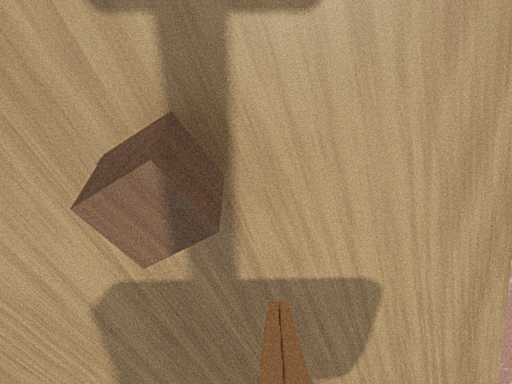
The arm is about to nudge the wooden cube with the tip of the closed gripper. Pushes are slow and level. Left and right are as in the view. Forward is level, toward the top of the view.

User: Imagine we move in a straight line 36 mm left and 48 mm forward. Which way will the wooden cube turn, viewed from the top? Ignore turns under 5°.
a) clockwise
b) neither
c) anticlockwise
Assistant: a

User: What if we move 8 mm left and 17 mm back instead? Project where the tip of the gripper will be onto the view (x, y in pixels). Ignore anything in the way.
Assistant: (255, 333)

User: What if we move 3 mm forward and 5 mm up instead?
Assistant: (279, 310)

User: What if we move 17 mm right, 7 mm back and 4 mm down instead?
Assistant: (323, 306)
